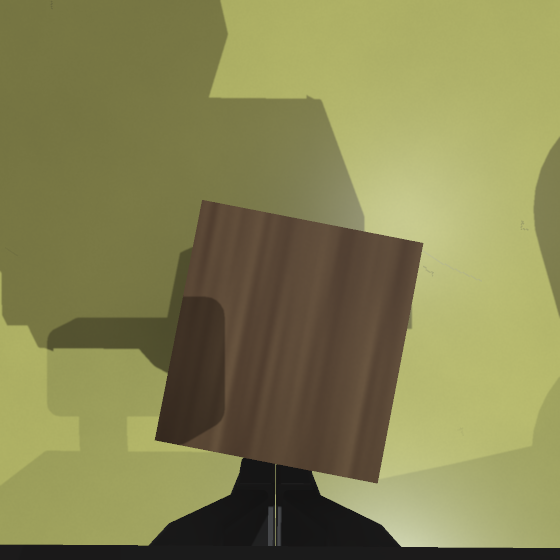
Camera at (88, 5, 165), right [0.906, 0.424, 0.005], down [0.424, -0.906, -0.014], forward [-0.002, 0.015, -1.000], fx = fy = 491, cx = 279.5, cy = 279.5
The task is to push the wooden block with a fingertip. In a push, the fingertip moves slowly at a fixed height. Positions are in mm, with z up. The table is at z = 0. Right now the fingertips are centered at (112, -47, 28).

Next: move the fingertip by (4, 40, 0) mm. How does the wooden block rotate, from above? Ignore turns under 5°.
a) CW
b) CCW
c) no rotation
b

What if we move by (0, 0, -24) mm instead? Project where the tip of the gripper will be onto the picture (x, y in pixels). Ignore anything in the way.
(275, 464)
